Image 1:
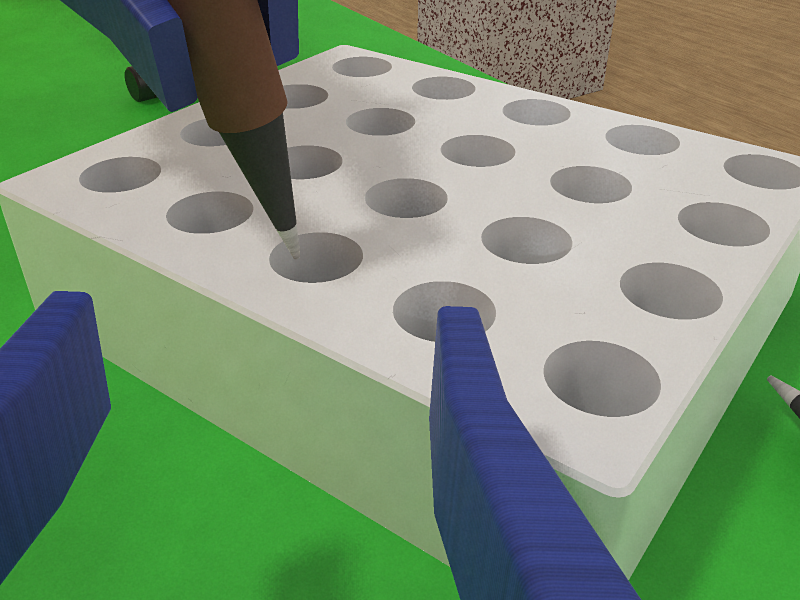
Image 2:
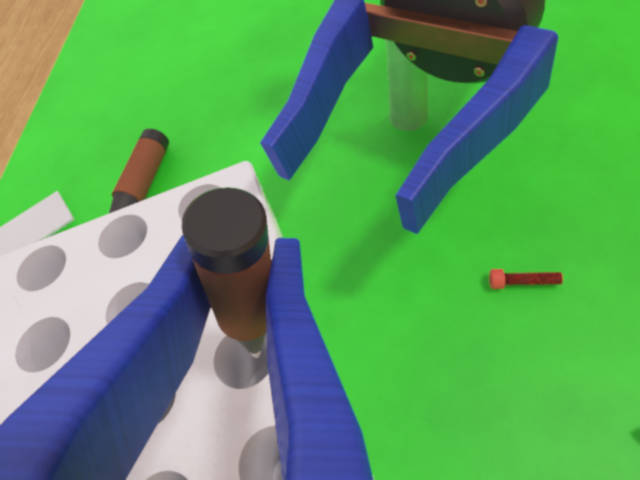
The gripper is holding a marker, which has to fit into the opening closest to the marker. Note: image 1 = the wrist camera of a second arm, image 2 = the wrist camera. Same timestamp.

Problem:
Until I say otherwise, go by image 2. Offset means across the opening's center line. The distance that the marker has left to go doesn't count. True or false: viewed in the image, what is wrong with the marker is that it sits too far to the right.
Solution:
True
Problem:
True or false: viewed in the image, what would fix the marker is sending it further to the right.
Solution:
False
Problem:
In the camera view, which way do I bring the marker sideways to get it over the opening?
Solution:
To the left
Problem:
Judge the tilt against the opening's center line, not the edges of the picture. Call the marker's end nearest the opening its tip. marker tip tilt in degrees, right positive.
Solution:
-12
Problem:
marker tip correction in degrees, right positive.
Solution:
12
